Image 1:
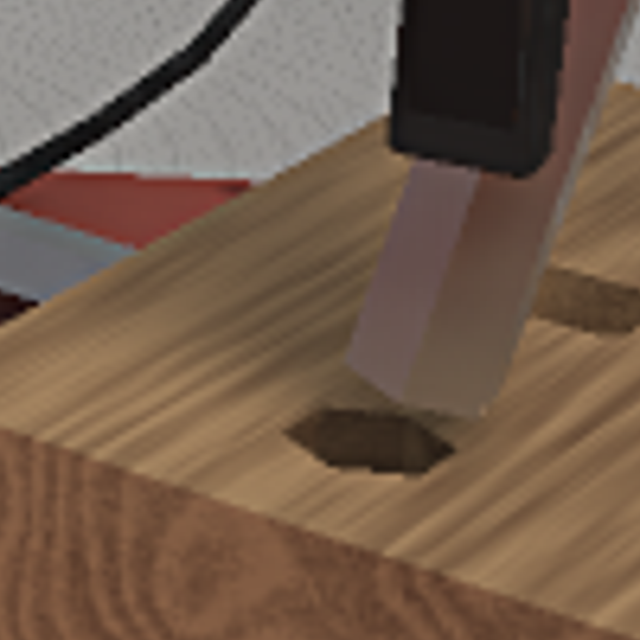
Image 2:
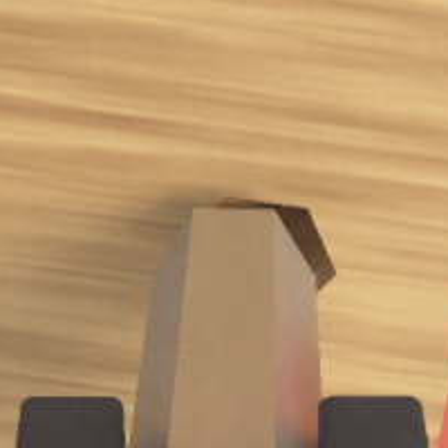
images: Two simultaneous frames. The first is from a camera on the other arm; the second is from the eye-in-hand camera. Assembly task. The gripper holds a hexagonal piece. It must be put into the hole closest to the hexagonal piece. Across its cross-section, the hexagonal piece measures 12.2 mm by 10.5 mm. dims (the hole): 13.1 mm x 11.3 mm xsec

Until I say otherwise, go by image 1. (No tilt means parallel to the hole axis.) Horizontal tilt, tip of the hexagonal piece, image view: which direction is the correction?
Right
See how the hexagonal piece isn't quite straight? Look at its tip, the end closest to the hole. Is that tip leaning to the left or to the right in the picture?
Left
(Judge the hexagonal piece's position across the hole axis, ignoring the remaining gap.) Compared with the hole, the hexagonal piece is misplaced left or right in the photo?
Right
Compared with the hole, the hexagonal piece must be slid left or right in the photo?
Left
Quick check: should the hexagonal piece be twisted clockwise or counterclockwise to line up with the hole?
clockwise
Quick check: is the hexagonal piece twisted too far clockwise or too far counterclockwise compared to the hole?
counterclockwise
